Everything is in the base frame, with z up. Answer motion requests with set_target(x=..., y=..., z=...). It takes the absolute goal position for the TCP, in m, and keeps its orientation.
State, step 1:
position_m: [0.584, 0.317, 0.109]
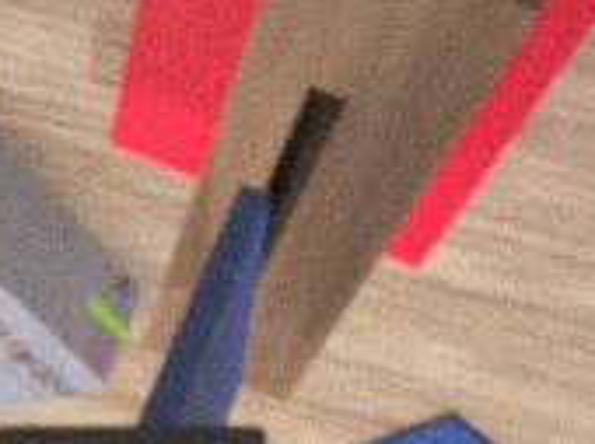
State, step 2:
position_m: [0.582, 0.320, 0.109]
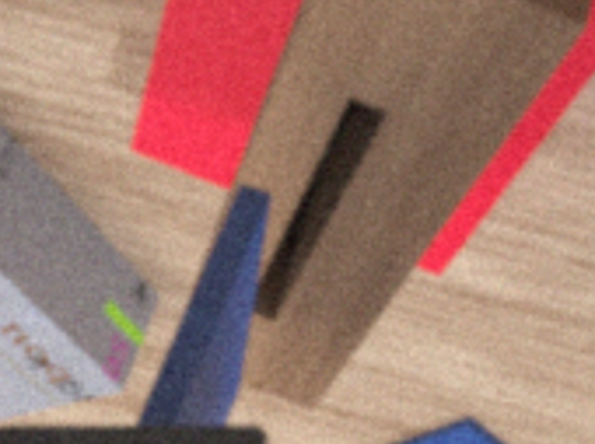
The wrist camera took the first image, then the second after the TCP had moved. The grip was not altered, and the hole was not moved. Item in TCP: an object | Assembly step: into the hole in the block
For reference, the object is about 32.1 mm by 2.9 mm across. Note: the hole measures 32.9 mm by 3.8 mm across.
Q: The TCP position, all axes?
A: [0.582, 0.320, 0.109]
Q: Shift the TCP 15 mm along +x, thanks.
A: set_target(x=0.597, y=0.320, z=0.109)
